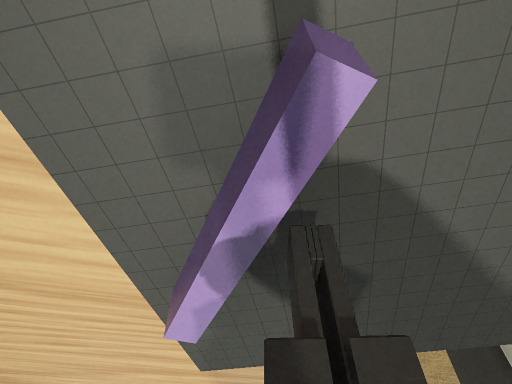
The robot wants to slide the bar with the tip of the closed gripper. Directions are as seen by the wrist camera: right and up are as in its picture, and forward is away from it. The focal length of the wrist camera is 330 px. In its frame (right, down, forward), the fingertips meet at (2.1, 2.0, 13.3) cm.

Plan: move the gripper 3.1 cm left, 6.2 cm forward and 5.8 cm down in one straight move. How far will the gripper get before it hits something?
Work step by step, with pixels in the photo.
Path of the gripper's tip: (307, 242) to (238, 324)
Height above the table: 2.0 cm to 1.2 cm
Nothing is in the way.
Answer: All the way

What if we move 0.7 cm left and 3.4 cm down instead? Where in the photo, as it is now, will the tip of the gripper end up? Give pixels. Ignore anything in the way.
(289, 327)

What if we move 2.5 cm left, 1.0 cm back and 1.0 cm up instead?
(244, 220)

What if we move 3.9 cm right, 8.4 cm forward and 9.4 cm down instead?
(346, 365)

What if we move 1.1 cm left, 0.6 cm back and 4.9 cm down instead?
(281, 372)
